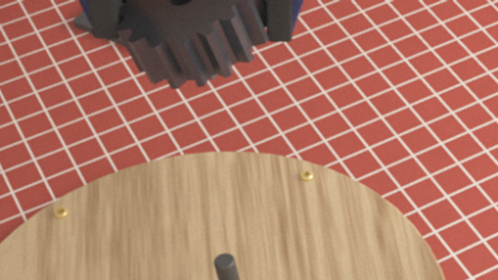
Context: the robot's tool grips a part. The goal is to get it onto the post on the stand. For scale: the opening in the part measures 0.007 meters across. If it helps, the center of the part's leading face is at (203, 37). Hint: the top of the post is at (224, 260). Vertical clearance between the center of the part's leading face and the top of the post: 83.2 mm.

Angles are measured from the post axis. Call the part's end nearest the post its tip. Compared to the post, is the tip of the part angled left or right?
Right.
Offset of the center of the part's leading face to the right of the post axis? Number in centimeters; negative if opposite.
0.9
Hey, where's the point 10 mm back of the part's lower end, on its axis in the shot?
(188, 5)
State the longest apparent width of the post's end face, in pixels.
18
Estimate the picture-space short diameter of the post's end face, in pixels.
13
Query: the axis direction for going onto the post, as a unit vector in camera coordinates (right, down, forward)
[0.03, 0.62, 0.78]
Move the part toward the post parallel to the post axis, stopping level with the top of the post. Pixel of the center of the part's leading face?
(254, 256)
